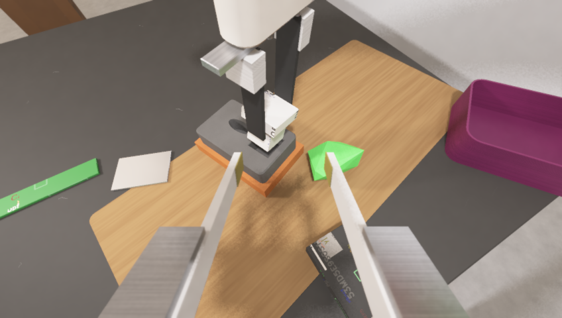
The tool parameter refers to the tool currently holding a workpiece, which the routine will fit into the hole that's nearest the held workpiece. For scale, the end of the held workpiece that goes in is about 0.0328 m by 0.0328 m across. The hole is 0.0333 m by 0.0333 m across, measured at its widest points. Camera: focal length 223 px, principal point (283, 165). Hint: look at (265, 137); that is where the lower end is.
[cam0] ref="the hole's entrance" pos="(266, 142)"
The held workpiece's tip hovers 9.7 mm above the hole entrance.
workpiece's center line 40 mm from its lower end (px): (270, 113)
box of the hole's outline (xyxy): [248, 128, 283, 157]
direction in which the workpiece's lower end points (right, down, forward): [-0.20, 0.59, 0.78]
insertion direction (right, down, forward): [0.04, 0.50, 0.86]
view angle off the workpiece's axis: 44 degrees
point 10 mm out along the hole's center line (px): (265, 137)
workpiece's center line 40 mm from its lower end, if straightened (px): (261, 116)
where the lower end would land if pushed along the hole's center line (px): (266, 142)
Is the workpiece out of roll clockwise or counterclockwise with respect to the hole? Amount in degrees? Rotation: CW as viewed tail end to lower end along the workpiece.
counterclockwise, 2 degrees
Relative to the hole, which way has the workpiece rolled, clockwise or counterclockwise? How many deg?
counterclockwise, 2 degrees
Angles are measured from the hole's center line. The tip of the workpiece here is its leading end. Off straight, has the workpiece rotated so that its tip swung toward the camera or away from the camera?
Toward the camera
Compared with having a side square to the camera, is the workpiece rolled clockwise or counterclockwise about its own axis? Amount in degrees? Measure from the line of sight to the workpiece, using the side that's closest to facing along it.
clockwise, 30 degrees
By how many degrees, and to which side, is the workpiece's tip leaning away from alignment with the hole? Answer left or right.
15 degrees, left
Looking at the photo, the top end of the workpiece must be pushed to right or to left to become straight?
left
